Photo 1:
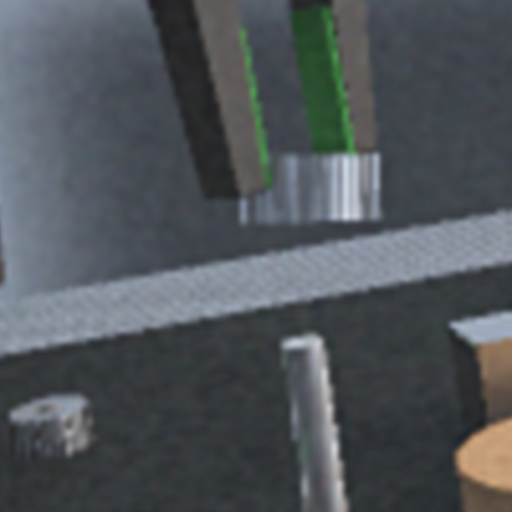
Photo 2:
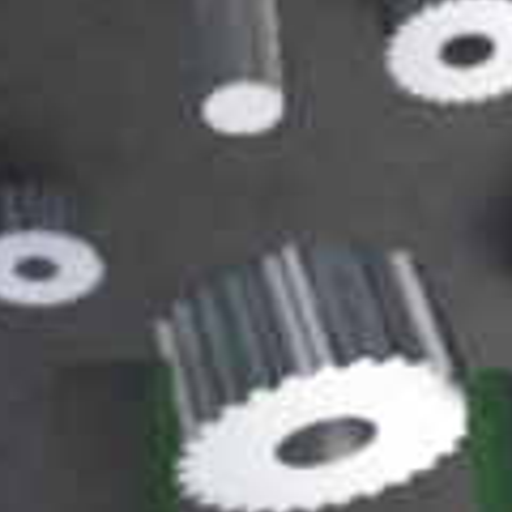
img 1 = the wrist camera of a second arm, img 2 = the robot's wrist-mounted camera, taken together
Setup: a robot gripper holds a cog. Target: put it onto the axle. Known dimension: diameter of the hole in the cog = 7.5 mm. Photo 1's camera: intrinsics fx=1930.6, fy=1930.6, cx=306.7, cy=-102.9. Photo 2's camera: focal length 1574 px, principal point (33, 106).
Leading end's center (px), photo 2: (289, 325)
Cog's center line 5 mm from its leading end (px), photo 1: (309, 185)
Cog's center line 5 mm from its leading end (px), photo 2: (309, 386)
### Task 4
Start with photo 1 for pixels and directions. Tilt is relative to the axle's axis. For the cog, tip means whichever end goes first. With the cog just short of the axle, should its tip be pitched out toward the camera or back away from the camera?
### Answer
Back away from the camera
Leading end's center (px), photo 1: (310, 219)
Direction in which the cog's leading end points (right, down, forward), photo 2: [-0.17, -0.76, 0.63]
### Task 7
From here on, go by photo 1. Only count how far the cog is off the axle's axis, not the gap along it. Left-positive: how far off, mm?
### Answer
-3.6 mm
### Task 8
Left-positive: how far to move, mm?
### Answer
3.6 mm
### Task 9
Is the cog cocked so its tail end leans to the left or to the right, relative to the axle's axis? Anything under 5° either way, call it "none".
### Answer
Right
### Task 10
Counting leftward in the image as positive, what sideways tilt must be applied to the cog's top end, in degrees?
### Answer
7°
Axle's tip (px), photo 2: (243, 108)
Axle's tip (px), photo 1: (302, 341)
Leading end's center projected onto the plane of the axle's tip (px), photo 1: (326, 337)
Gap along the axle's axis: 17.7 mm
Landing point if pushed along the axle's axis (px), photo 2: (272, 130)
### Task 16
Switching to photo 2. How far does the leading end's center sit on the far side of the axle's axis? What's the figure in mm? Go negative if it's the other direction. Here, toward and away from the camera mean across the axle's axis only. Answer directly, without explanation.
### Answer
2.9
